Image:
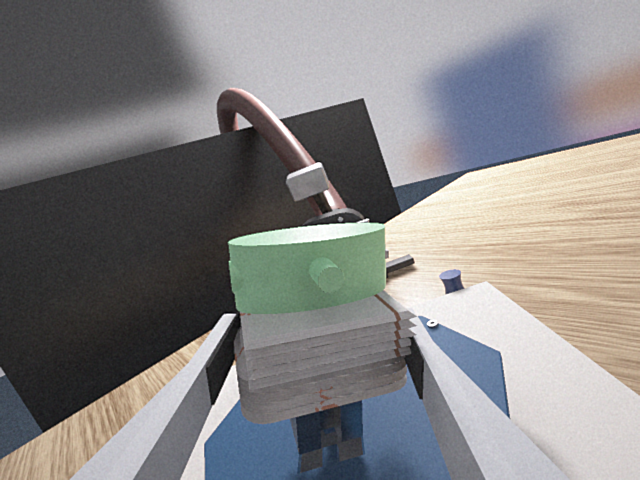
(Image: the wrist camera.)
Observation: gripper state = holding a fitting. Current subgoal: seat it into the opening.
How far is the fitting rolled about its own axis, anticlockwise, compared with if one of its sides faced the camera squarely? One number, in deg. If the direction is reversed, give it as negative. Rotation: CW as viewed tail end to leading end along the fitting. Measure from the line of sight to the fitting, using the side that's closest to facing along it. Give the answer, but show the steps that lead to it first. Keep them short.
Across its leading end, its midline runs from (293, 430) to (349, 415)
Square to the camera, that would run from (293, 424) to (351, 420)
So it's rolled about 14° anticlockwise
=> 14

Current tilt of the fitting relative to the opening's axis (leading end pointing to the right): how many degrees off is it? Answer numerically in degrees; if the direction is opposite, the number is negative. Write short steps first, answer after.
Leading end at (322, 422)
50 mm back along its center line: (315, 303)
If it were straight, that would be at (272, 309)
The difference has a component of 40.8 px to the right
At about 2.85 px/mm, that's 40.8 / 2.85 = 14.3 mm
Its tail end leans asin(14.3 / 50) = 17° that way, so its leading end points to the left
=> -17

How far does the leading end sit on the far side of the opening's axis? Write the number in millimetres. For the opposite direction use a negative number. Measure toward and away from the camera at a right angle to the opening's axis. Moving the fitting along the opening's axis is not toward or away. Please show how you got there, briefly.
Leading end at (322, 422), opening at (328, 434)
Gap along the axis ≈ 7.9 mm
Pushed straight in, it lands at (329, 438)
Its miss has a component of 4.1 px nearer to the camera
Scale that way ≈ 1.84 px/mm
Offset = 4.1 / 1.84 = 2.2 mm
=> -2.2

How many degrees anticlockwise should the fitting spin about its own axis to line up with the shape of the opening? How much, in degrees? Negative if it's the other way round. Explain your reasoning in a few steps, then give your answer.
Across its leading end, its midline runs from (293, 430) to (349, 415)
Matched to the opening, that would run from (293, 423) to (351, 421)
So it's rolled about 17° anticlockwise
=> -17

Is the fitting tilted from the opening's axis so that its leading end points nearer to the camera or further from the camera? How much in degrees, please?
7° further

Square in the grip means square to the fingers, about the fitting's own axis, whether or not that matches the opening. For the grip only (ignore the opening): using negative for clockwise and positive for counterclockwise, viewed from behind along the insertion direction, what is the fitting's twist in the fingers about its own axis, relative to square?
17°
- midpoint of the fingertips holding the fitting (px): (318, 320)
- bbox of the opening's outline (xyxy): [296, 403, 361, 471]
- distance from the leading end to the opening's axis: 2.2 mm
